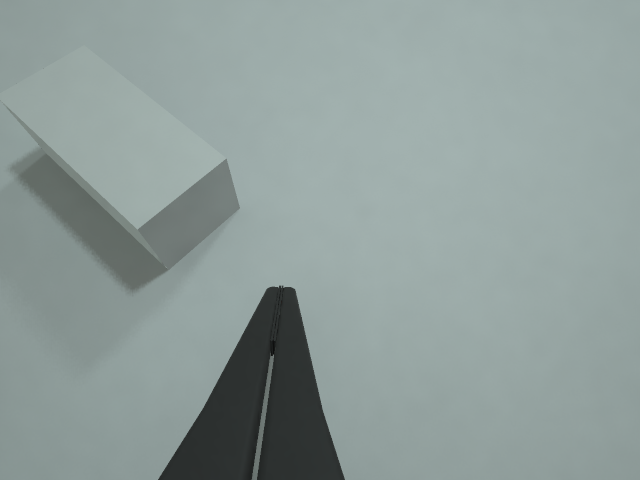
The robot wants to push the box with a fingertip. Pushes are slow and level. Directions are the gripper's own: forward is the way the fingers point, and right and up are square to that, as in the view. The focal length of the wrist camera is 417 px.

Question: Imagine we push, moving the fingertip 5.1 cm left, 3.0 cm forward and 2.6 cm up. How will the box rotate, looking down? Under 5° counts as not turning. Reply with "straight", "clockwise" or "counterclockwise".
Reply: straight
